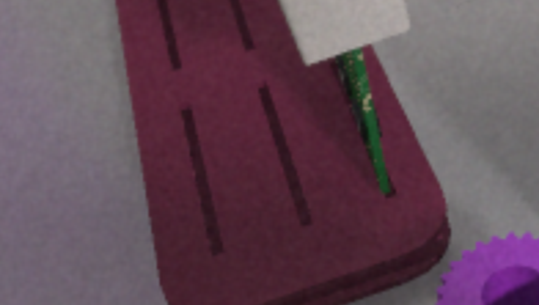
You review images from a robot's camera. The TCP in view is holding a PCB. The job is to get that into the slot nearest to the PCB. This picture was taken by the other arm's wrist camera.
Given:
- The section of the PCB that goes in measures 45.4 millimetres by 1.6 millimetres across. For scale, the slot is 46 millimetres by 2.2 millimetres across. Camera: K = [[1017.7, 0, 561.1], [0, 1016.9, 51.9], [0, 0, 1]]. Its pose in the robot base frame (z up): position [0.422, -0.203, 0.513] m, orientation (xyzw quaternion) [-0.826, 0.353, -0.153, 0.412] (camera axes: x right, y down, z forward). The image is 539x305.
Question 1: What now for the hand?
Twist the PCB 3 degrees counterclockwise, as seen from its top. Then slide it straight in.
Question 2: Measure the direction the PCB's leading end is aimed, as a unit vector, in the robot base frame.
[0.00, 0.01, -1.00]
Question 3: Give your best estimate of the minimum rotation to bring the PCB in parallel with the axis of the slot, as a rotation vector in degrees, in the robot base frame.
[0, 0, 0]
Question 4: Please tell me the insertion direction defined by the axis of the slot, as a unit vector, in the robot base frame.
[0.00, 0.00, -1.00]
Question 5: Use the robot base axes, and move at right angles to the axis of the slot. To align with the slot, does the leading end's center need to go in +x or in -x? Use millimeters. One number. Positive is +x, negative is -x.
0
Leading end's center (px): (360, 118)
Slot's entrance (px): (360, 123)
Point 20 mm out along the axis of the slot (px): (344, 46)
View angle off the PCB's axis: 49 degrees
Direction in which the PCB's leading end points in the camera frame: [0.03, 0.78, 0.62]
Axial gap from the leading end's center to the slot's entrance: 1 mm
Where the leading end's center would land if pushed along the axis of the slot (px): (361, 123)
